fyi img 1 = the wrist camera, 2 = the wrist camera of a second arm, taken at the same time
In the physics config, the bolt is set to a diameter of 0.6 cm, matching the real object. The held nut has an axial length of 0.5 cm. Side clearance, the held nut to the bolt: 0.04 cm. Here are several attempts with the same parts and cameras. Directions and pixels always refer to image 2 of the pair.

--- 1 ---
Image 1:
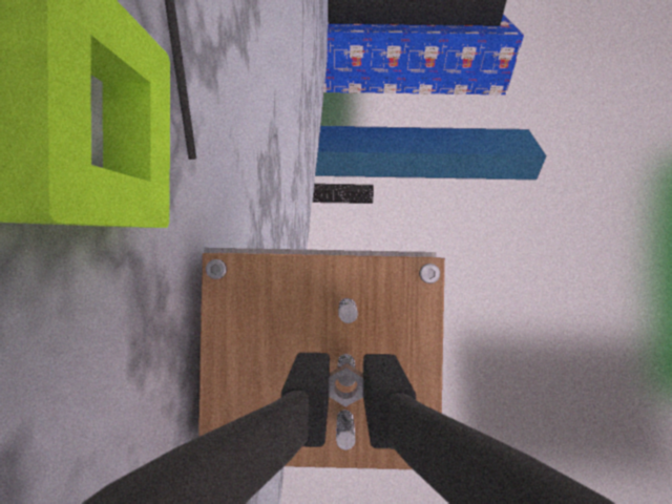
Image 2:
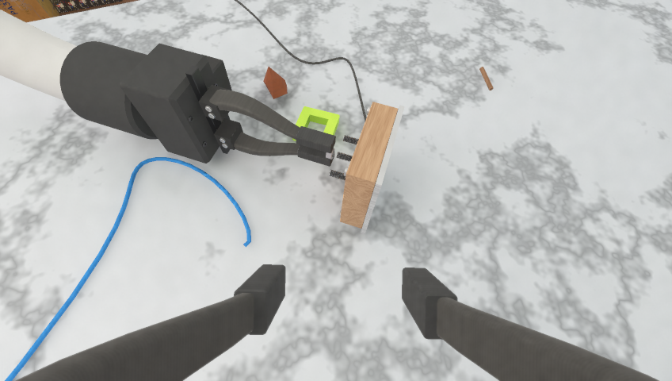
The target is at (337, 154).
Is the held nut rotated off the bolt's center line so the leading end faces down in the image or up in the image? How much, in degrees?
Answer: Up, 1.2°
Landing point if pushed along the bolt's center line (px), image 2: (337, 155)

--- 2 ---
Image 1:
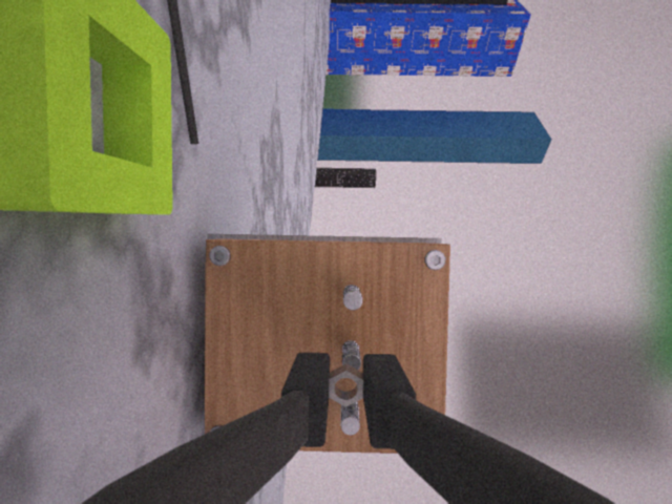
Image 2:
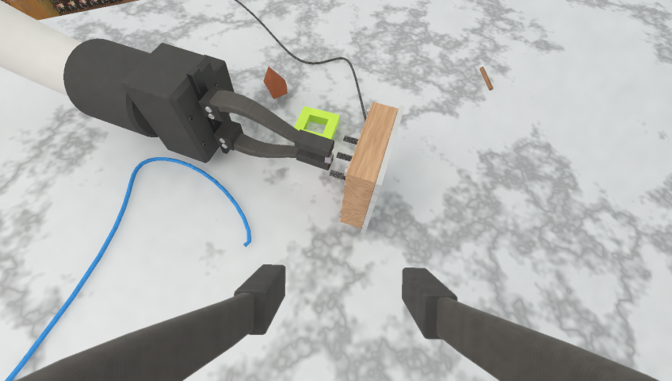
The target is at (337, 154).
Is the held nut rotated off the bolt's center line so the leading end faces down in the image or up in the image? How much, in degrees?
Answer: Up, 5.6°
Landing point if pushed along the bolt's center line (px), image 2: (335, 159)

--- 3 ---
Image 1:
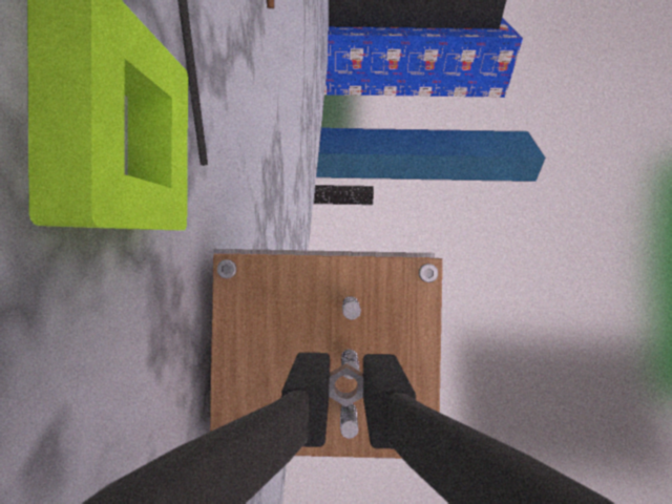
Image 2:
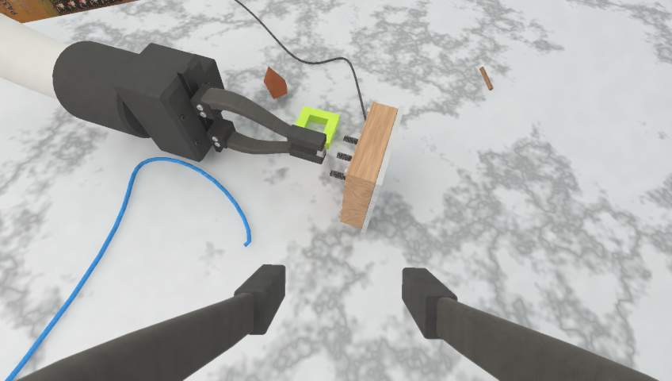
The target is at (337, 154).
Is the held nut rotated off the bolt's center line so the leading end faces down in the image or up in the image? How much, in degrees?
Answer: 0.0°
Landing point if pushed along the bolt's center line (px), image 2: (337, 155)

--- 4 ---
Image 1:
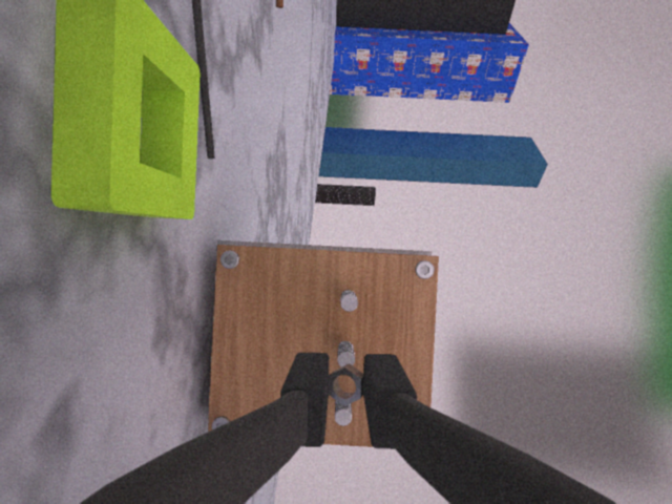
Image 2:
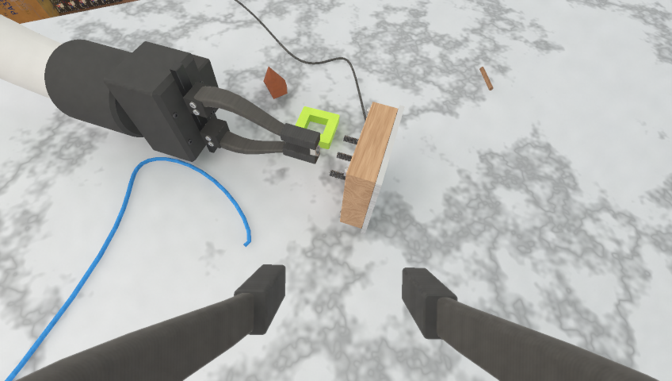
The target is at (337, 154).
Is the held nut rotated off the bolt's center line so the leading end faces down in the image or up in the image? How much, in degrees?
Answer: Up, 9.9°
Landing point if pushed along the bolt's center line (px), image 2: (336, 155)

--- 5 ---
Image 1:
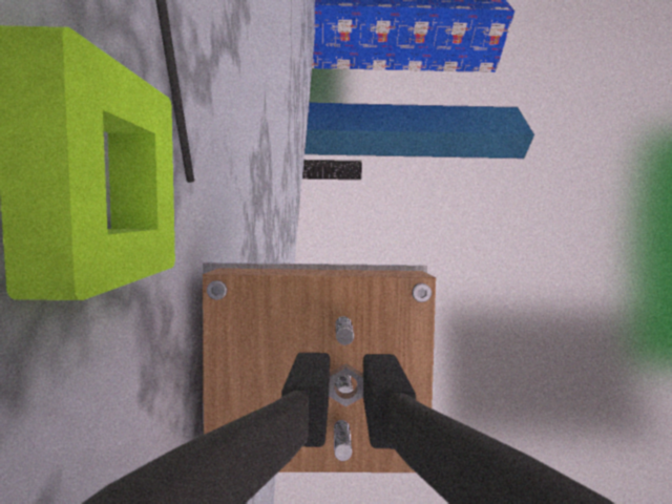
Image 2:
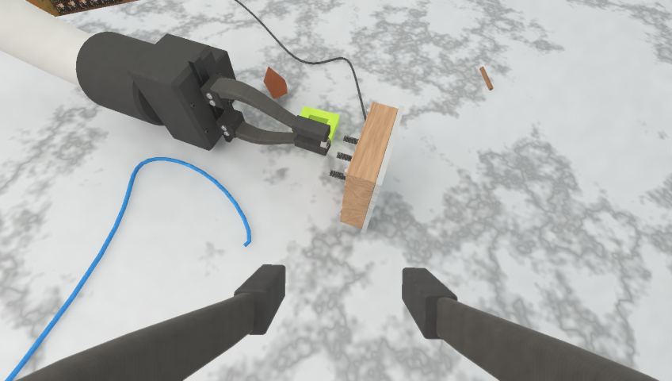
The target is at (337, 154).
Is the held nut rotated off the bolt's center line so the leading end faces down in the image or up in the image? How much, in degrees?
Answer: Down, 2.0°
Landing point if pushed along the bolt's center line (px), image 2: (340, 146)

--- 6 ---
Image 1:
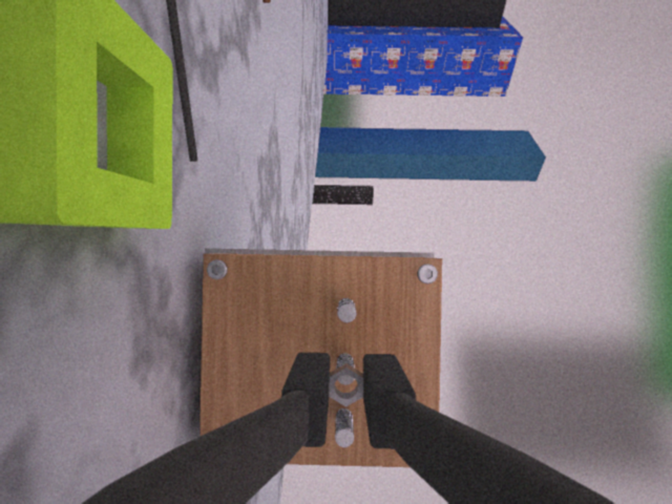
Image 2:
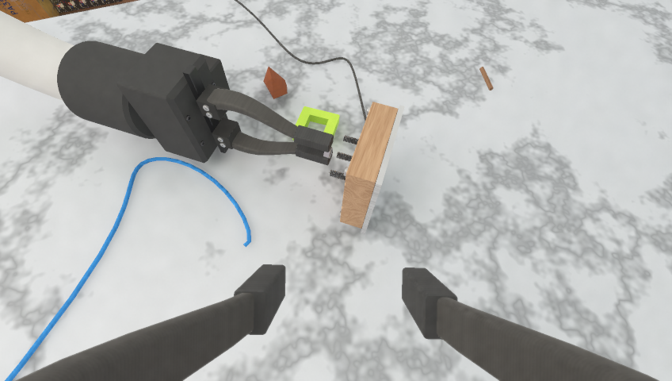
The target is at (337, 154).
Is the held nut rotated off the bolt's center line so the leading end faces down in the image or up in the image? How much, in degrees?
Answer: 0.0°
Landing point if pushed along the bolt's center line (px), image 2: (337, 154)
